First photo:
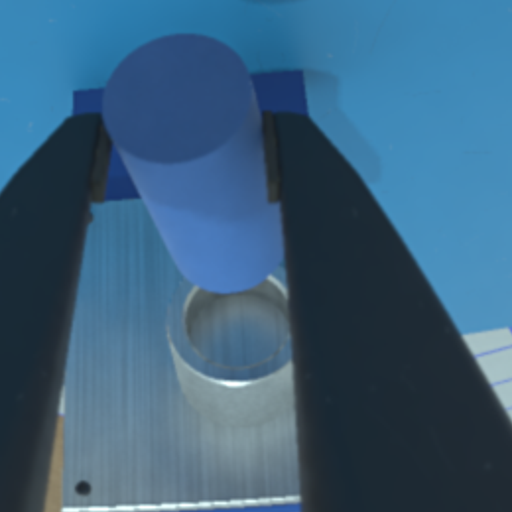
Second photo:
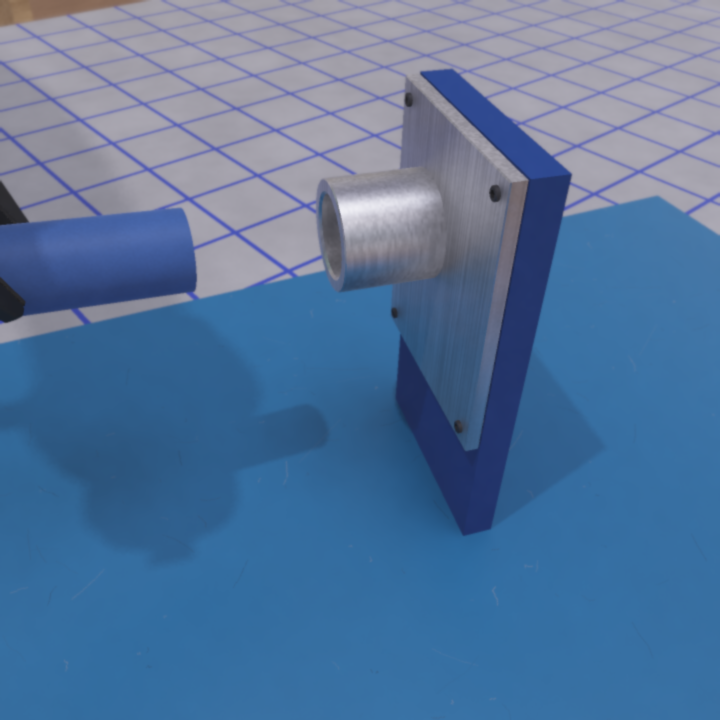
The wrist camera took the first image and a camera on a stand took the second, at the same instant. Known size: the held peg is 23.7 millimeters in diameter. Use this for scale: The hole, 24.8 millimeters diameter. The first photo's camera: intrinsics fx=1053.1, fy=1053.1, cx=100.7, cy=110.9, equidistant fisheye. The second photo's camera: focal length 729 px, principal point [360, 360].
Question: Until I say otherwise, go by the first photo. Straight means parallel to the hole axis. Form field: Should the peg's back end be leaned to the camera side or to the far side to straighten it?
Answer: The back end should be leaned 4° to the far side.
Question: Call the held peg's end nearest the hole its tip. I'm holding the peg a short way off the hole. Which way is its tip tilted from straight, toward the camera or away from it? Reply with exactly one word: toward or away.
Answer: away
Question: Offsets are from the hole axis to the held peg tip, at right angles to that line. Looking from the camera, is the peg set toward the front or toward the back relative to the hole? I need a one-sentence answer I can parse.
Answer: It is set toward the front.
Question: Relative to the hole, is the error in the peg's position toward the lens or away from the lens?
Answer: Toward the lens
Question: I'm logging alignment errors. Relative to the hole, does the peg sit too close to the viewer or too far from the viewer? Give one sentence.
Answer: It sits too close to the viewer.
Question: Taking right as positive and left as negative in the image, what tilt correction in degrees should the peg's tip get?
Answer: -6°
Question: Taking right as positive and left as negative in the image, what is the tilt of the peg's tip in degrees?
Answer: 6°
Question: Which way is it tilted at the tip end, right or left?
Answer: right
